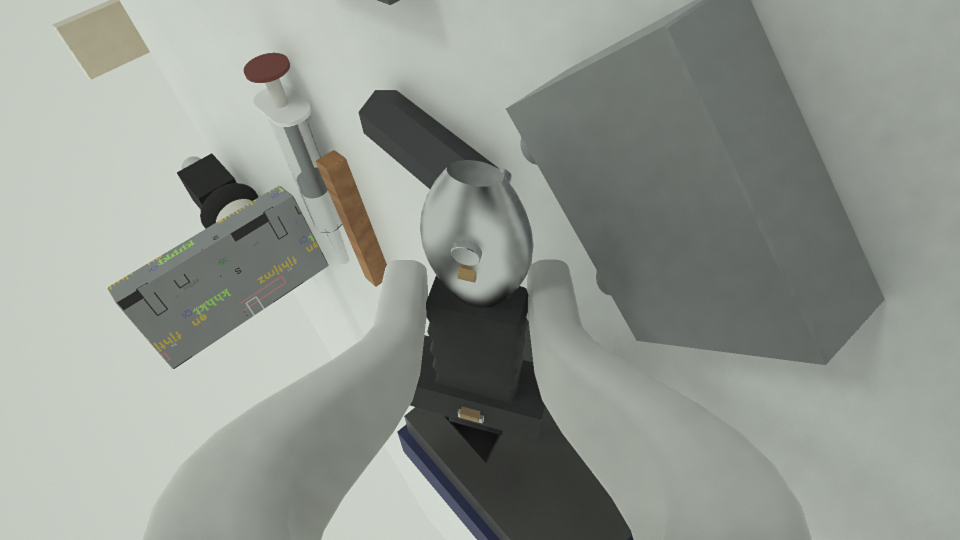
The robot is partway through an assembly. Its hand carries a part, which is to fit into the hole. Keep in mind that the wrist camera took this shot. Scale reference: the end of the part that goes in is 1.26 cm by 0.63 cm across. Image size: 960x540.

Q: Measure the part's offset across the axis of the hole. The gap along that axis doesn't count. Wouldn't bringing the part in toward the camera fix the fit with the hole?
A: No

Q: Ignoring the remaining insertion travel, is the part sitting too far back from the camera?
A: No.

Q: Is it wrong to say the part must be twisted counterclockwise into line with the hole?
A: Yes

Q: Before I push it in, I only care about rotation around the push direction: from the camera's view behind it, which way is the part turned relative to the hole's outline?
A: Counterclockwise
